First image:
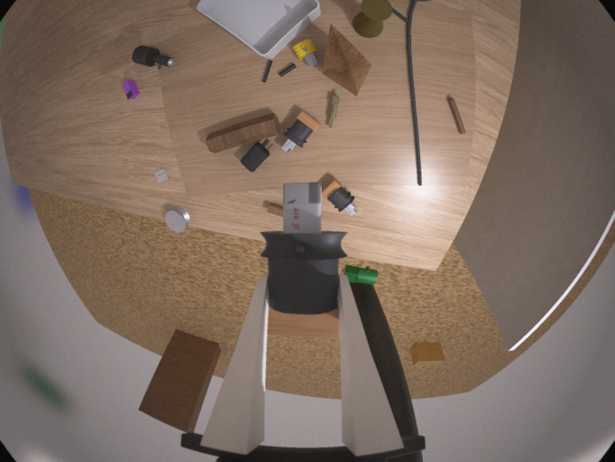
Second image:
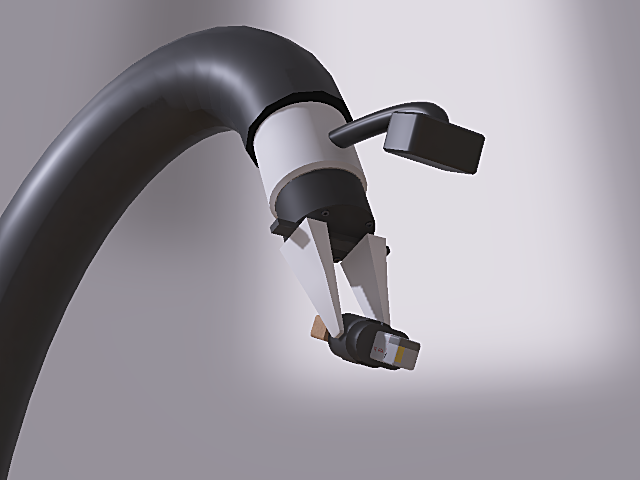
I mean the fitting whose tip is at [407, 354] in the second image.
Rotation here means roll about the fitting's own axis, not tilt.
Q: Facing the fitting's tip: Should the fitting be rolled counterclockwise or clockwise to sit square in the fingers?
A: Counterclockwise

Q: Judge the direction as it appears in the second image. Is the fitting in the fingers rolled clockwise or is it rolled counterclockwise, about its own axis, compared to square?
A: Clockwise
